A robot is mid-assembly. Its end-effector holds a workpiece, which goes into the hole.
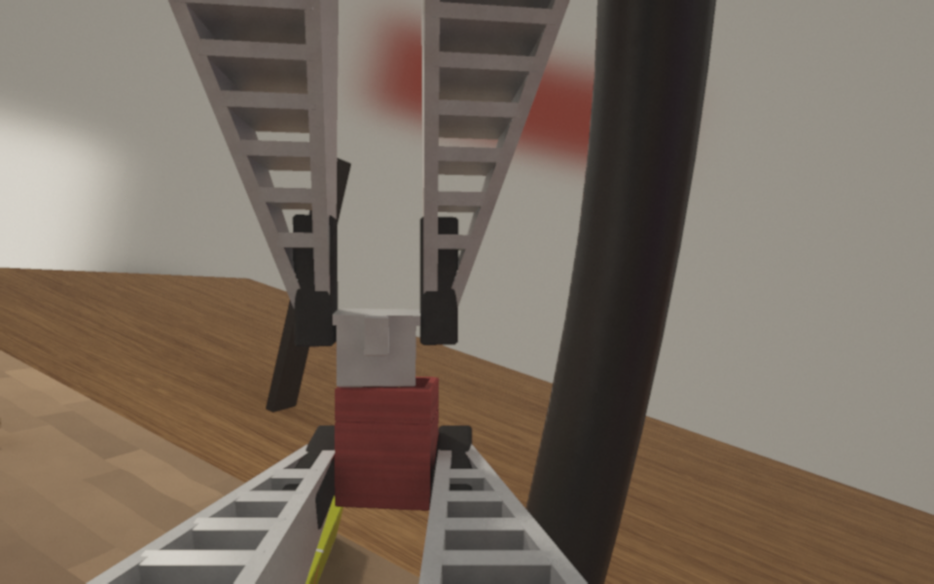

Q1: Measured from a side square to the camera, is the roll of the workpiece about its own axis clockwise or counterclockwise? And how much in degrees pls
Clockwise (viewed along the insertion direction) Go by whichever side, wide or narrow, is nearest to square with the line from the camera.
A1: clockwise, 4°

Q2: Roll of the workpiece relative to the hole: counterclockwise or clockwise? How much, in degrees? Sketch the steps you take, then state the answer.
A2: Across its leading end, its midline runs from (339, 381) to (415, 380)
Matched to the hole, that would run from (341, 379) to (414, 382)
So it's rolled about 10° counterclockwise
Answer: counterclockwise, 10°

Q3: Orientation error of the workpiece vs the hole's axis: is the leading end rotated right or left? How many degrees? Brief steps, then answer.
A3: Leading end at (377, 381)
10 mm back along its center line: (378, 332)
If it were straight, that would be at (378, 331)
The difference has a component of 0.2 px right
At about 5.06 px/mm, that's 0.2 / 5.06 = 0.0 mm
Its rear end leans asin(0.0 / 10) = 0° that way
Answer: 0°

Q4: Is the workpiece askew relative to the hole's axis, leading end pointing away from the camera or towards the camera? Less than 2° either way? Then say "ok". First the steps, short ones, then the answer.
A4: Leading end at (377, 381)
10 mm back along its center line: (378, 332)
If it were straight, that would be at (378, 331)
The difference has a component of 0.3 px towards the camera
At about 0.61 px/mm, that's 0.3 / 0.61 = 0.5 mm
Its rear end leans asin(0.5 / 10) = 3° that way, so its leading end points away from the camera
Answer: away

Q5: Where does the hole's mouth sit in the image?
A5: (389, 381)

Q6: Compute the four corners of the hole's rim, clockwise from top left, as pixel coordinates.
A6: (345, 385), (358, 375), (430, 378), (424, 387)

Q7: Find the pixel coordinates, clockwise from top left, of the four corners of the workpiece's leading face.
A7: (342, 375), (414, 375), (415, 386), (336, 387)

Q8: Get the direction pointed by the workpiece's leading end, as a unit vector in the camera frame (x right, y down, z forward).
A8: [-0.03, 0.99, 0.10]

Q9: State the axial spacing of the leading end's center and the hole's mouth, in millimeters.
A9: 0.5 mm

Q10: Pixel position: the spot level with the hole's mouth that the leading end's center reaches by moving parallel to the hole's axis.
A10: (377, 383)
